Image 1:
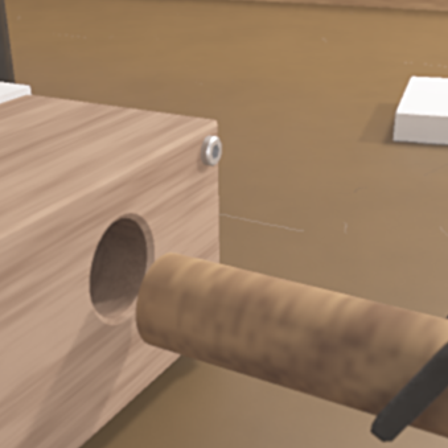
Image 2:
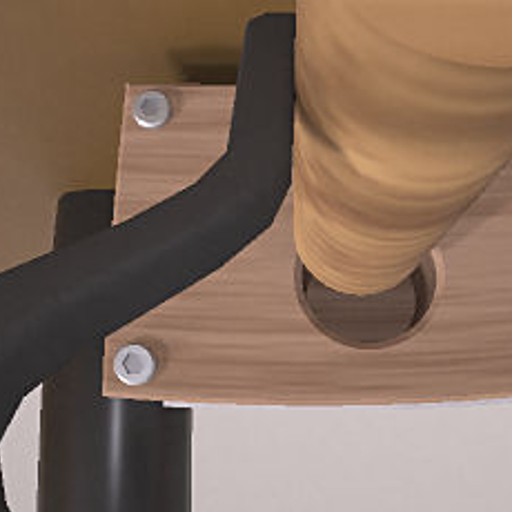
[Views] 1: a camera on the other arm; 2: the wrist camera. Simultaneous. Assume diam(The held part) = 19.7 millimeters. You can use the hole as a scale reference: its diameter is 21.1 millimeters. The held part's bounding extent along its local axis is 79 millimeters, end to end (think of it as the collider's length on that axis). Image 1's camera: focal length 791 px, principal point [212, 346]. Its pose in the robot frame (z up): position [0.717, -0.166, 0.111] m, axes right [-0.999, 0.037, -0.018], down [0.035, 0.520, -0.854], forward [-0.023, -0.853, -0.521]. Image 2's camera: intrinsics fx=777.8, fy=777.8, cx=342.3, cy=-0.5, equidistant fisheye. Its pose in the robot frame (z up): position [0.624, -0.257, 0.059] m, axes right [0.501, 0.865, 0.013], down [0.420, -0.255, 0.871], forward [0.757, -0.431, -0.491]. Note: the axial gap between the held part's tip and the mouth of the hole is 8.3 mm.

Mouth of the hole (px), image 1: [123, 269]
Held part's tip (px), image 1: [163, 299]
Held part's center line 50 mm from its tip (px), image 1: [395, 364]
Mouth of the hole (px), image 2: [369, 275]
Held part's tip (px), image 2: [360, 228]
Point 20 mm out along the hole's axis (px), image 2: [378, 251]
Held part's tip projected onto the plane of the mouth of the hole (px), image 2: [358, 240]
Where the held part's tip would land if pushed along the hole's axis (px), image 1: [130, 291]
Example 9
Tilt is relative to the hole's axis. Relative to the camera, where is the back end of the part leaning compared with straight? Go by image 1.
Toward the camera
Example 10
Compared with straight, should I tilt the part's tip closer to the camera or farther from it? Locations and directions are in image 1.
Closer to the camera.
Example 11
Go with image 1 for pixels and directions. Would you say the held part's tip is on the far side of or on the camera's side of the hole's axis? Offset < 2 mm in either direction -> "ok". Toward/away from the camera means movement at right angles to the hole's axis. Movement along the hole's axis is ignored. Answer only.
Far side
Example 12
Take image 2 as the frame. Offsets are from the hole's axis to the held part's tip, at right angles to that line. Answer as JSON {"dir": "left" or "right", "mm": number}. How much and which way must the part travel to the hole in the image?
{"dir": "right", "mm": 1.7}
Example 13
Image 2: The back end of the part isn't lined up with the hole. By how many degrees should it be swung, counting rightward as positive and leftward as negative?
-2.2°
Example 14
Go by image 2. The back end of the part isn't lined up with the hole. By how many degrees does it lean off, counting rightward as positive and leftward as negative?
+2.2°
